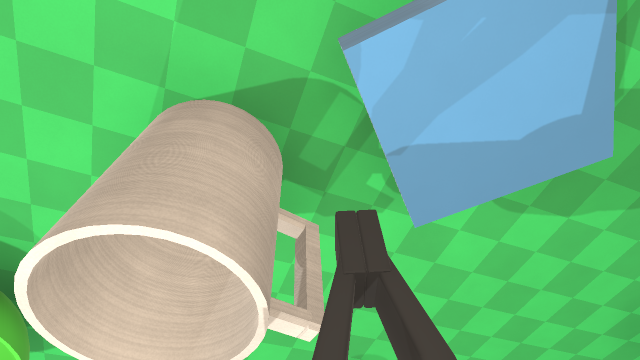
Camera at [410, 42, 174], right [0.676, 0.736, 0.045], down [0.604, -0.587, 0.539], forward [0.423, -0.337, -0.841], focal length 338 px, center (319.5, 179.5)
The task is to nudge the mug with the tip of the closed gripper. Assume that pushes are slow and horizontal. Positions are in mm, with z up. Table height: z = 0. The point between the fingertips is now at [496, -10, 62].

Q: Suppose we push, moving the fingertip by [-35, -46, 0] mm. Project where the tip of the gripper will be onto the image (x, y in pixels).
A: [224, 243]

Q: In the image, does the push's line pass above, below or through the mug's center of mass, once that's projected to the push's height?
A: Through it

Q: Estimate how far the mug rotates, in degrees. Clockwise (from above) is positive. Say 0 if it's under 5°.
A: 0

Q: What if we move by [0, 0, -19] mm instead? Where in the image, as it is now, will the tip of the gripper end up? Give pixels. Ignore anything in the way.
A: [349, 203]

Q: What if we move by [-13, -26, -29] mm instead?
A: [293, 205]

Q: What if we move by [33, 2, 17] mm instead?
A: [412, 294]

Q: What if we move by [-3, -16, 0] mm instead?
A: [322, 244]
